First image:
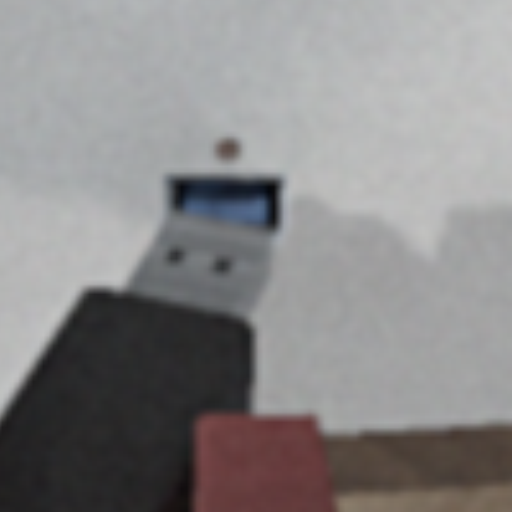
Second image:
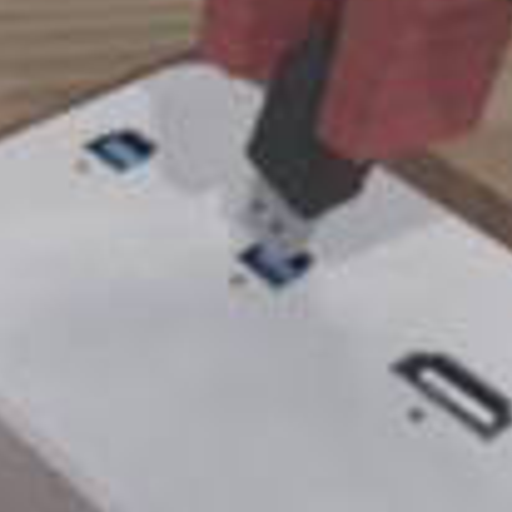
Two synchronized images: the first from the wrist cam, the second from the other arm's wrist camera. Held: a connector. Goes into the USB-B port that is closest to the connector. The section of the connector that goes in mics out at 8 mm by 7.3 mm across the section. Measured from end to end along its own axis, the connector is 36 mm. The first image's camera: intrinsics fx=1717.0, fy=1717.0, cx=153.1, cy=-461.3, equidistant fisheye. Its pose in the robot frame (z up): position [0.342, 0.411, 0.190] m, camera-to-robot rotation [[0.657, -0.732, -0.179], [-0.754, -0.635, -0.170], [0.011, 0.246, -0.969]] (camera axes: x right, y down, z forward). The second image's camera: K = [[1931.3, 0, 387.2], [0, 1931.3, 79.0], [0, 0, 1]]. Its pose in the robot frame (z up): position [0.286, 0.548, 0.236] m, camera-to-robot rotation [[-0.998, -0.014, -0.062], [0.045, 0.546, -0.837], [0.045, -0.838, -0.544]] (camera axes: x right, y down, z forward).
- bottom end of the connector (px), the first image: (222, 255)
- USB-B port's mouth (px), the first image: (226, 218)
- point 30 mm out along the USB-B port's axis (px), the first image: (248, 489)
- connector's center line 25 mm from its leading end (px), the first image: (102, 469)
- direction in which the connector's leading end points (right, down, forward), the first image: [0.34, -0.22, 0.92]
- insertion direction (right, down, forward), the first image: [-0.01, -0.25, 0.97]
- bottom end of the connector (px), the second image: (279, 231)
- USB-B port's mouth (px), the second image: (277, 260)
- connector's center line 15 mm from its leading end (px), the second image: (308, 159)
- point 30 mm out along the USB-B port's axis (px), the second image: (280, 63)
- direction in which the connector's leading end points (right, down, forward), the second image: [-0.27, 0.63, 0.72]
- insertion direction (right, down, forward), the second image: [-0.05, 0.84, 0.54]
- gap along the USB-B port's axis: 5 mm
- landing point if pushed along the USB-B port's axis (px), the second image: (278, 263)
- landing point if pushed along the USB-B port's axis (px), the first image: (219, 215)
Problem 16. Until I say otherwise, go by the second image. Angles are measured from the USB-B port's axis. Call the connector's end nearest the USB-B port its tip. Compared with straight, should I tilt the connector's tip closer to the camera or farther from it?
Closer to the camera.
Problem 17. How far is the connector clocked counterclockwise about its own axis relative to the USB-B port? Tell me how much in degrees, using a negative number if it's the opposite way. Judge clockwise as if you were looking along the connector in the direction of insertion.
0
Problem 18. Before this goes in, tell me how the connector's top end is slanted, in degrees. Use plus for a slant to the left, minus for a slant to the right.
-13°
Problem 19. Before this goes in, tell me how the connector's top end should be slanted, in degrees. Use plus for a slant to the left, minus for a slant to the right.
+13°
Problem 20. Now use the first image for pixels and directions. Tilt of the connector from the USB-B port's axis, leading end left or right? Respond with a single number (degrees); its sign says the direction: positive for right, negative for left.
+20
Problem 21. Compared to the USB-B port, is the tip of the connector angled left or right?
Right.
